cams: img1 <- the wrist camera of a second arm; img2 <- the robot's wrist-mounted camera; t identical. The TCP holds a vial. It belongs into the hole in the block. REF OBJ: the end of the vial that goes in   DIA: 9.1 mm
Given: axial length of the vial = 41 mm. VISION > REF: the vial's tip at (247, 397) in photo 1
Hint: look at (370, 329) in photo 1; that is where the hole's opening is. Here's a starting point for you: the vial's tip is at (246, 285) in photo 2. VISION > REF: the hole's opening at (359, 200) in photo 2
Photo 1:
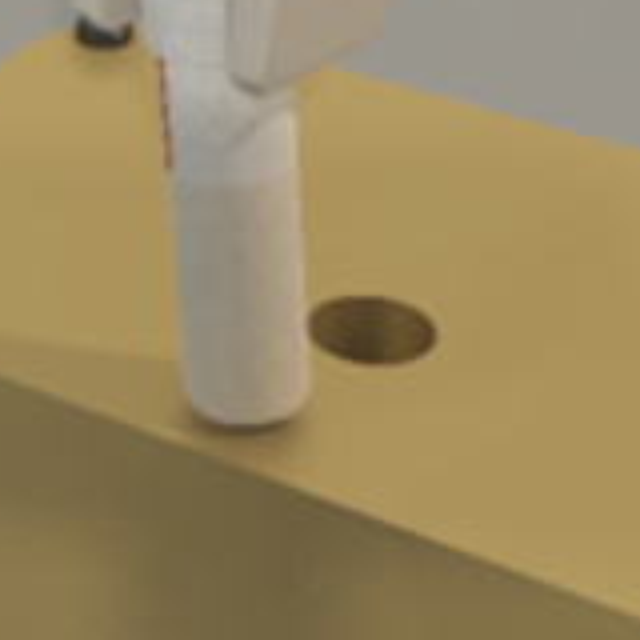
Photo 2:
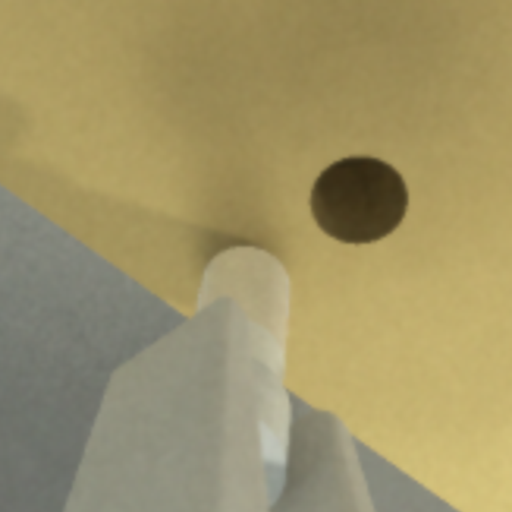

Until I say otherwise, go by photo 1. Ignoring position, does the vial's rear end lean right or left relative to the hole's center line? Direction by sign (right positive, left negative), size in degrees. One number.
-6

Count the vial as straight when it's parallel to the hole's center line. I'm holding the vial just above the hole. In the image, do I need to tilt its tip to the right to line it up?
No

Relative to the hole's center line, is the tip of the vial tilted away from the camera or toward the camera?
toward

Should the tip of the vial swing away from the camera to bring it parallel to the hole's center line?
yes

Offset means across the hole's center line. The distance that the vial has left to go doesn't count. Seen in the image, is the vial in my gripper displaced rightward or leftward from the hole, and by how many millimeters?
Leftward, 8.6 mm

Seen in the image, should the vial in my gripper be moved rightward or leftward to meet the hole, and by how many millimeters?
Rightward, 8.6 mm

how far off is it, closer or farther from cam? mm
closer, 11.8 mm

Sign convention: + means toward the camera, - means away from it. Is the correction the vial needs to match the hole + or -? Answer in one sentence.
The correction is -.
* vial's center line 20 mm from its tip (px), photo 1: (231, 160)
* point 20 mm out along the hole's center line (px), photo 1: (389, 111)
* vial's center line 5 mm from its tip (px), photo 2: (243, 303)
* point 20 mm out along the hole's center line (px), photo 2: (376, 297)
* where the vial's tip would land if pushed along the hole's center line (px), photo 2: (245, 281)
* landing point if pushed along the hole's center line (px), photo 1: (246, 405)

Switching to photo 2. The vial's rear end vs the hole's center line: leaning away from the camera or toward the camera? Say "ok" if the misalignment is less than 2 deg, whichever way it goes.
toward

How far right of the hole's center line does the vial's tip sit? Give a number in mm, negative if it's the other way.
-12.3
